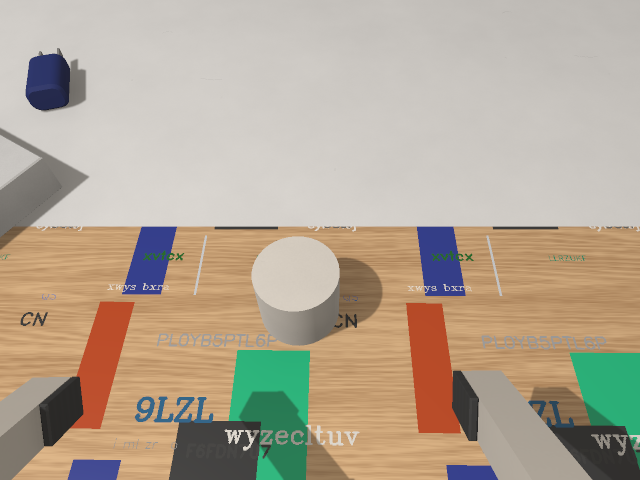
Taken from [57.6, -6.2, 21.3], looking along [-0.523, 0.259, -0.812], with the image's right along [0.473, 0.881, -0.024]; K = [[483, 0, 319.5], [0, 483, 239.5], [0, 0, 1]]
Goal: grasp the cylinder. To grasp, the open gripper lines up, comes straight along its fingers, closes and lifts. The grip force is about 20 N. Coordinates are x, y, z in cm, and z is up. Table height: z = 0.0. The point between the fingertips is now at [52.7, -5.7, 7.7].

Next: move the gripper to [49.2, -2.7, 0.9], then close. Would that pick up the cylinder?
No.

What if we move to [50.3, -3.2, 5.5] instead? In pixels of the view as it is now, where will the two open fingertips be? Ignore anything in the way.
[162, 322] and [454, 317]

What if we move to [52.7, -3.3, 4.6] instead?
[187, 390] and [489, 386]
